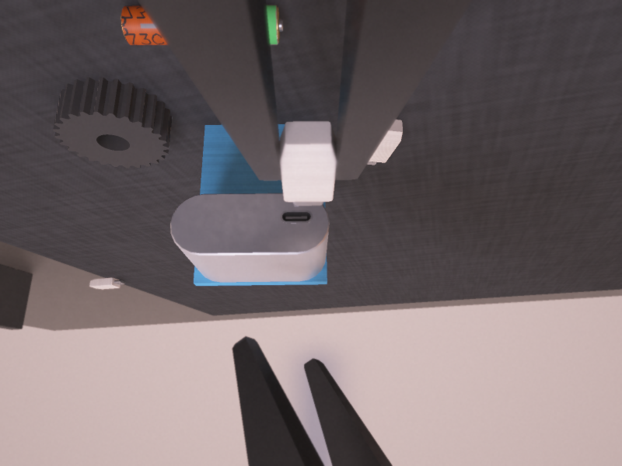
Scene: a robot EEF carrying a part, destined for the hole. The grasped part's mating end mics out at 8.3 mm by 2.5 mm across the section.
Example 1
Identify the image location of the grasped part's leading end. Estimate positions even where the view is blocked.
(308, 201)
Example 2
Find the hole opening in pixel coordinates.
(296, 216)
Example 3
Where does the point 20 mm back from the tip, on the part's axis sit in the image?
(308, 163)
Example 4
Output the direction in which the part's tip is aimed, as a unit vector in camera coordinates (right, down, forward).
[-0.01, 0.38, 0.93]
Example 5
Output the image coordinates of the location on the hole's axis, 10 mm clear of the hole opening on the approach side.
(295, 203)
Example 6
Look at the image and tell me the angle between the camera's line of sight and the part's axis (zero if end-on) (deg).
27
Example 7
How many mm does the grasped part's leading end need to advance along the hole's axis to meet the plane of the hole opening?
17.4 mm
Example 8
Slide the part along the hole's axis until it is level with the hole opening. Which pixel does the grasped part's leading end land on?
(308, 224)
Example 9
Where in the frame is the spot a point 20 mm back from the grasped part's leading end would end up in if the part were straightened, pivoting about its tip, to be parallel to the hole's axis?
(308, 166)
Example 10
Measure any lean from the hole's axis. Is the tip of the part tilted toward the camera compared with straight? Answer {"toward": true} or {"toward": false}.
{"toward": true}
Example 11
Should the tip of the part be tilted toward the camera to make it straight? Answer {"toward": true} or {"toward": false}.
{"toward": false}
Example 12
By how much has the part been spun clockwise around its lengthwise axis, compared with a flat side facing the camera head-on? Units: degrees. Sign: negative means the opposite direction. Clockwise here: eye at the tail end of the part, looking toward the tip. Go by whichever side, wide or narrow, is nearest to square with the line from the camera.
0
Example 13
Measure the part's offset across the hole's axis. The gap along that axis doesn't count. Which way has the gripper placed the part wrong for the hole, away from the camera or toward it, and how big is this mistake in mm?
Toward the camera, 2.9 mm.
